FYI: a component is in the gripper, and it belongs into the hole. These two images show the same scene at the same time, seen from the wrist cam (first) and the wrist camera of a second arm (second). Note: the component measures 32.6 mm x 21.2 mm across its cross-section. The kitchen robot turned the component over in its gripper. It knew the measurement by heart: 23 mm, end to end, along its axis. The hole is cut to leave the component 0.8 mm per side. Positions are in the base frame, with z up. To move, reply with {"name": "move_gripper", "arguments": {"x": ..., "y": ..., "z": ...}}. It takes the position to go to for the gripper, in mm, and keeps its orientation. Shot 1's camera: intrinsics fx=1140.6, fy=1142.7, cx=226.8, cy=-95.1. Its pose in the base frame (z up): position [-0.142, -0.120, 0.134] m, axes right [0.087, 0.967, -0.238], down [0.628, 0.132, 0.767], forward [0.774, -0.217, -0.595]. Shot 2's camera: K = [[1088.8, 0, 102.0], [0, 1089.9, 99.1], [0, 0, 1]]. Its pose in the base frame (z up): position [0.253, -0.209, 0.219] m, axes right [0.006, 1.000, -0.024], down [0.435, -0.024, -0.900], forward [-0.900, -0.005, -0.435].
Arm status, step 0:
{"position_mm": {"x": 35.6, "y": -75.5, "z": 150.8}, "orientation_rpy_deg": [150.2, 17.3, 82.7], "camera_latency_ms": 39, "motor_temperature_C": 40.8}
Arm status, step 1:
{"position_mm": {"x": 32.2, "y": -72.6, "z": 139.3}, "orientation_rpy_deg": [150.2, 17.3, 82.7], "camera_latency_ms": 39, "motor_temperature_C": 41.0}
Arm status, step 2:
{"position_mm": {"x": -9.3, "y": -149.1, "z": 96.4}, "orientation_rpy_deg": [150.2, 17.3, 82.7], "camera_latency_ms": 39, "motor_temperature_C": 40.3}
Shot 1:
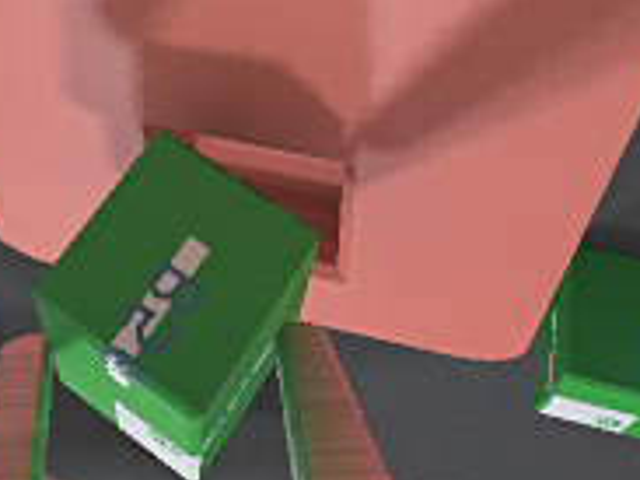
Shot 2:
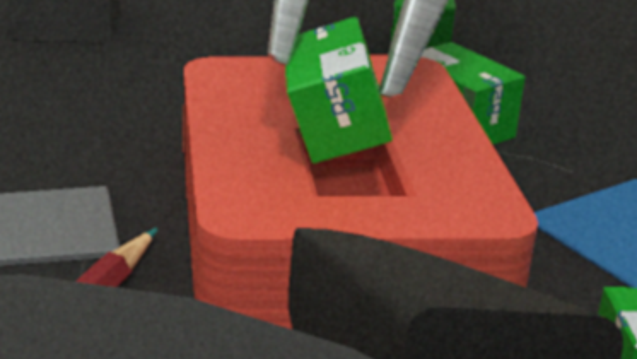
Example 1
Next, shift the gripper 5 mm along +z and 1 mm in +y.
{"name": "move_gripper", "arguments": {"x": -9.3, "y": -148.1, "z": 101.4}}
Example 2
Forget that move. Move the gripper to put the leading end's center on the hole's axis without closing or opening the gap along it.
{"name": "move_gripper", "arguments": {"x": -1.0, "y": -149.3, "z": 96.4}}
